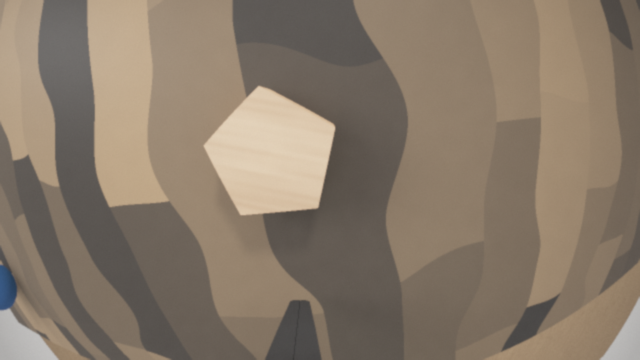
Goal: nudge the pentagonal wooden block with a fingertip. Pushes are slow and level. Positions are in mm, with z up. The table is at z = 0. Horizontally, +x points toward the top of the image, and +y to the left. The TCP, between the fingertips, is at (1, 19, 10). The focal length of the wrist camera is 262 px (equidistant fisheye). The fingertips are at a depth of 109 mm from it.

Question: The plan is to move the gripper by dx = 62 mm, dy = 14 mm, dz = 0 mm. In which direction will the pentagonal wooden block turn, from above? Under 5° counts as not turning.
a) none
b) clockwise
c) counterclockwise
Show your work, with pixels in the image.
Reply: The push goes from (300, 304) to (255, 169).
In the image, it goes mostly up.
The center of mass is at (273, 153).
The push's line passes left of the center of mass.
Pushing up, left of the center of mass, turns it clockwise.
Answer: b

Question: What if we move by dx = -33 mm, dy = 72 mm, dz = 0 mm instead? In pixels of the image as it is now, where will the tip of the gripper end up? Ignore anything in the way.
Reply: (180, 332)

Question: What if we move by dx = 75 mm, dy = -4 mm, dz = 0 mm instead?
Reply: (306, 135)

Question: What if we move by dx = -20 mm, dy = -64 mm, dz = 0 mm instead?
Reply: (427, 325)

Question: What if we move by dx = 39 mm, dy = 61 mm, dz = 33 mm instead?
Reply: (115, 261)

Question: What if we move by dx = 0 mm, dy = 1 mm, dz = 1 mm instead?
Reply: (297, 305)

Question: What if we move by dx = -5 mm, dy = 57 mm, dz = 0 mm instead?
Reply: (189, 300)
